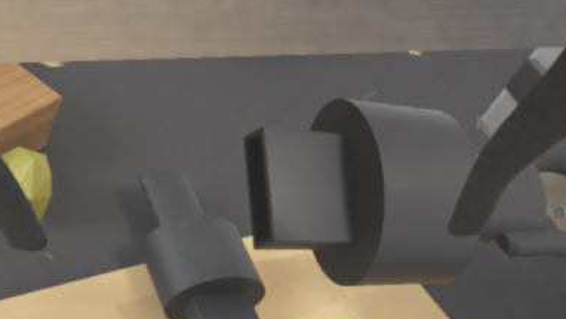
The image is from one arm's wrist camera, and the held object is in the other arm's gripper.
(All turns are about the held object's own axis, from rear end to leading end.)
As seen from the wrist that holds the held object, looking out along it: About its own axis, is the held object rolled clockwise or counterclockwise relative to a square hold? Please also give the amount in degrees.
counterclockwise, 30.4 deg

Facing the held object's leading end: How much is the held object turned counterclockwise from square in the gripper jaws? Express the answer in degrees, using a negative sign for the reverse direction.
-30.4

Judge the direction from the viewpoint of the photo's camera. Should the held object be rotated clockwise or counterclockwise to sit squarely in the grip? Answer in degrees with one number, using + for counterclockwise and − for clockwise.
30.4

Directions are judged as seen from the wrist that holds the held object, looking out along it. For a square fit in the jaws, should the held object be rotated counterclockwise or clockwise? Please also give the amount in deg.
clockwise, 30.4 deg
